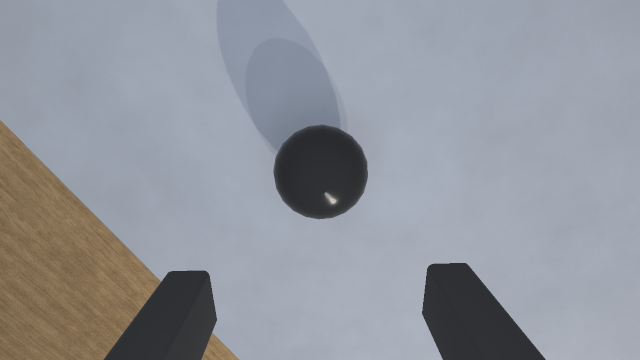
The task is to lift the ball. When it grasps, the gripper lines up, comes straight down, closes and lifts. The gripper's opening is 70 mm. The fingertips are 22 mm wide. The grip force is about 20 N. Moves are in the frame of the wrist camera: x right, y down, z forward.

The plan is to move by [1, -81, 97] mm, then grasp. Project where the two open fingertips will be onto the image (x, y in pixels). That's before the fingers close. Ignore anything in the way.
[267, 115] and [373, 112]

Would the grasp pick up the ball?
No.

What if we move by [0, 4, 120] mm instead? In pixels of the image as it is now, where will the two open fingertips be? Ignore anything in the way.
[271, 238] and [367, 235]

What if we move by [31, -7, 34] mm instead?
[311, 250] and [467, 246]

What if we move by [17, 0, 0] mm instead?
[264, 296] and [474, 290]

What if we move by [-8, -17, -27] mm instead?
[141, 268] and [429, 260]
